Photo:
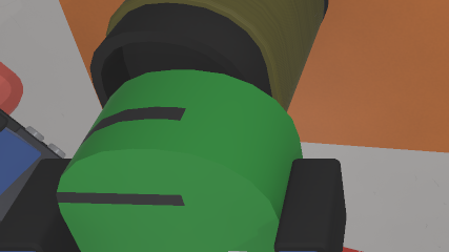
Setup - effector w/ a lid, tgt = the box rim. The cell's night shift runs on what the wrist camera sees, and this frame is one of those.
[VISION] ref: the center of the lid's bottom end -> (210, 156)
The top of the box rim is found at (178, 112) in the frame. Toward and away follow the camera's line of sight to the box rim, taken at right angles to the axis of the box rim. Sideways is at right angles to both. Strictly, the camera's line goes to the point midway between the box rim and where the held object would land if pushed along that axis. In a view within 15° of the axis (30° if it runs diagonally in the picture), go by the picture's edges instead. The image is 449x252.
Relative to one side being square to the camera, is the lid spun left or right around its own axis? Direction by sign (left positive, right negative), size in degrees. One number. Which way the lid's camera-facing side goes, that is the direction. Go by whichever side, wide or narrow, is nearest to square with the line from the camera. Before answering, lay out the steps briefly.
Across its leading end, its midline runs from (118, 154) to (303, 159)
Square to the camera, that would run from (115, 127) to (299, 184)
So it's rolled about 25° left
So: 25

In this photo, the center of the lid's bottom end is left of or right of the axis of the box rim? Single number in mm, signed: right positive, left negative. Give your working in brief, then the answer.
Leading end at (210, 156), box rim at (178, 112)
Gap along the axis ≈ 7.1 mm
Pushed straight on, it lands at (223, 129)
Its miss has a component of 47.7 px right
Scale that way ≈ 5.14 px/mm
Offset = 47.7 / 5.14 = 9.3 mm
So: 9.3

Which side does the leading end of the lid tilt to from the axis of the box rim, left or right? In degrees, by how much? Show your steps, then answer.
Leading end at (210, 156)
10 mm back along its center line: (193, 200)
If it were straight, that would be at (189, 200)
The difference has a component of 3.3 px right
At about 5.7 px/mm, that's 3.3 / 5.7 = 0.6 mm
Its rear end leans asin(0.6 / 10) = 3° that way, so its leading end points left
So: 3° left

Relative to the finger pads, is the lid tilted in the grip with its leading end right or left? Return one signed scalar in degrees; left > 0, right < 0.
-2
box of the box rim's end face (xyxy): [90, 31, 261, 180]
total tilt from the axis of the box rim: 4°
